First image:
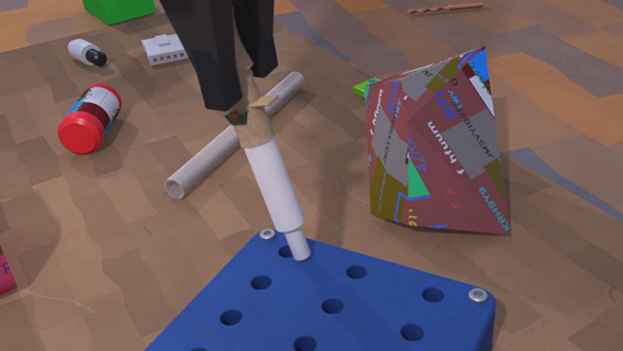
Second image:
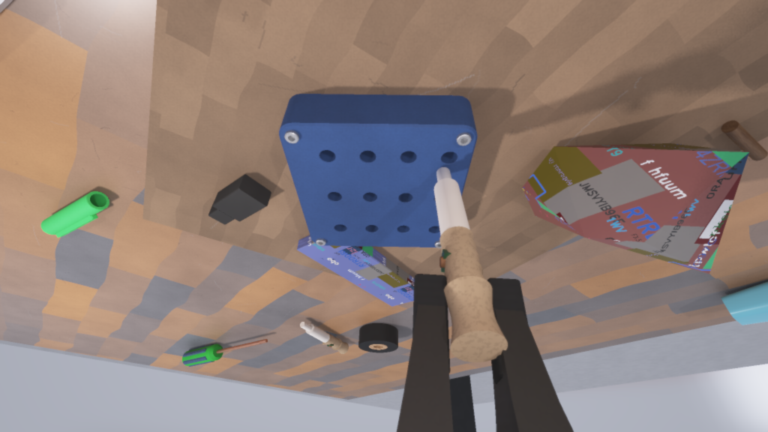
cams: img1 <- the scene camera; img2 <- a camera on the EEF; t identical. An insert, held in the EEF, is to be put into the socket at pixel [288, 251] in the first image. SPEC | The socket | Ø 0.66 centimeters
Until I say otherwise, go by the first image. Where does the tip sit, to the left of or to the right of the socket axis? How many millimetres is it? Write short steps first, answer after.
Tip at (302, 255), socket at (288, 251)
Gap along the axis ≈ 1.7 mm
Pushed straight in, it lands at (302, 259)
Its miss has a component of 13.6 px to the right
Scale that way ≈ 3.04 px/mm
Offset = 13.6 / 3.04 = 4.5 mm
Answer: Right, 4.5 mm

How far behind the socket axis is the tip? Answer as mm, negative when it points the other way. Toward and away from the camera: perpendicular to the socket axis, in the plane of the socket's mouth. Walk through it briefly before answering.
The first image: tip at (302, 255), socket at (288, 251)
The second image: tip at (443, 172), socket at (449, 158)
Let g be the gap along the axis, d the offset away from the first image's camera, and s the offset to the right in the first image
s ≈ 4.5 mm
In the first image it looks -2.0 mm out along the axis: 0.78 g + 0.63 d - 0.01 s = -2.0
In the second image it looks -3.3 mm across the axis (right is positive): 0.94 d + 0.35 s = -3.3
Solving: g = 1.7 mm, d = -5.2 mm
Answer: -5.2

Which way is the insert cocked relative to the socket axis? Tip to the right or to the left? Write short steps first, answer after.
Tip at (302, 255)
50 mm back along its center line: (249, 117)
If it were straight, that would be at (287, 118)
The difference has a component of 38.4 px to the left
At about 3.47 px/mm, that's 38.4 / 3.47 = 11.1 mm
Its rear end leans asin(11.1 / 50) = 13° that way, so its tip points to the right
Answer: Right

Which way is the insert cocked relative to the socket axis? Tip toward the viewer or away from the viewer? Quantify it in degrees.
Toward, 8 deg
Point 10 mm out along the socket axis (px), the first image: (285, 227)
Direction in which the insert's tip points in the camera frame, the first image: [0.30, 0.86, 0.41]
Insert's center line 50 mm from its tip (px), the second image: (459, 255)
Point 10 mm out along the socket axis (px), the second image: (451, 175)
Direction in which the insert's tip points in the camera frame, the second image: [0.03, -0.62, 0.79]
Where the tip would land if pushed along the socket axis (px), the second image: (442, 169)

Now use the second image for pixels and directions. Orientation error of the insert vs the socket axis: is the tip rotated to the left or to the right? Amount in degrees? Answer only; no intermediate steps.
Left, 3 deg

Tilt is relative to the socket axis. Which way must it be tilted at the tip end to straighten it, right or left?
right

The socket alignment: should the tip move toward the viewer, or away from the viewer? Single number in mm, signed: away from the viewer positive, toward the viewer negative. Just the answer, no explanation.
-6.1

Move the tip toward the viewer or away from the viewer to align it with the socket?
Toward

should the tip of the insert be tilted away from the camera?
no

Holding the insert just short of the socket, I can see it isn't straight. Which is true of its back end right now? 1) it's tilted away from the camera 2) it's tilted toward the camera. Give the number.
2
